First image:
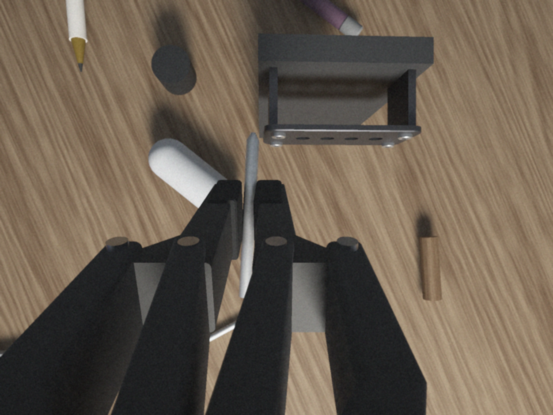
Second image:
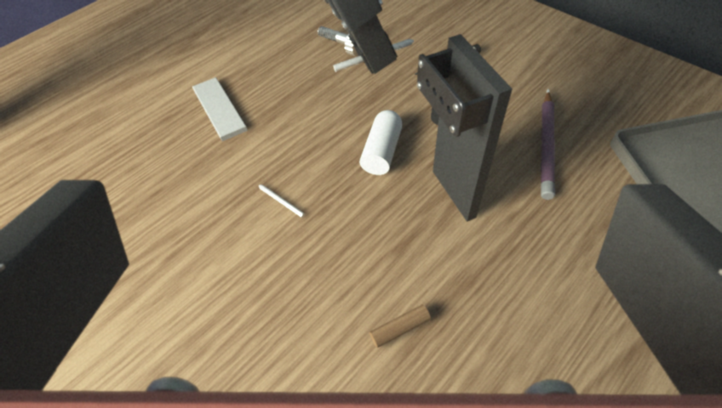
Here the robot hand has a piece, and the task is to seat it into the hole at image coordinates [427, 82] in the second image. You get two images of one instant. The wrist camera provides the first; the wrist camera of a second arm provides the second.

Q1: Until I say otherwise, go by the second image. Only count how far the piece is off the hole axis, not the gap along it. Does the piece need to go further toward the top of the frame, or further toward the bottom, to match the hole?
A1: Further toward the bottom

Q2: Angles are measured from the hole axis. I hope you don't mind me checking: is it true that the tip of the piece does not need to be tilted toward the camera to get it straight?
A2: Yes

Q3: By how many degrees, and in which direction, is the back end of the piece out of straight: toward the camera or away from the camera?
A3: 5°, away from the camera

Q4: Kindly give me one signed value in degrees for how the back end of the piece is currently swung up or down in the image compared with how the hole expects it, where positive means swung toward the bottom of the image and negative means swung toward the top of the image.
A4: +2°
